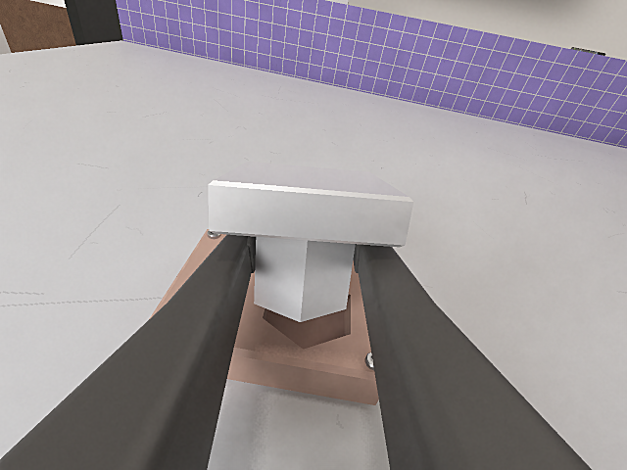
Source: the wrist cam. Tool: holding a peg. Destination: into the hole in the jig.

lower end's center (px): x=300, y=293
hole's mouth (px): x=309, y=305
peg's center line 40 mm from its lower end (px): x=309, y=187
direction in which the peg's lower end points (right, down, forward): [-0.09, 0.94, 0.32]
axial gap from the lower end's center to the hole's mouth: 6 mm
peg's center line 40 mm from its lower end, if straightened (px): x=317, y=203
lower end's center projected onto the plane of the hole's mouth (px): x=298, y=303

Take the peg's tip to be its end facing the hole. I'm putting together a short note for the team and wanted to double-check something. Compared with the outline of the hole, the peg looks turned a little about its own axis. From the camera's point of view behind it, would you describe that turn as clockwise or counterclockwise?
Counterclockwise

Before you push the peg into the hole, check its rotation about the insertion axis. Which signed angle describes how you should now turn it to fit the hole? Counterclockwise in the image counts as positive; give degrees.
-5°

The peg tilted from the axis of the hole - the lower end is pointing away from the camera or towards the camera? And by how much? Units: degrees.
towards, 18 deg

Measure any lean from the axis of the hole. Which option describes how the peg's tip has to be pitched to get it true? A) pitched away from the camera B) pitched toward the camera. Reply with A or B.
A
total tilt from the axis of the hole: 19 deg
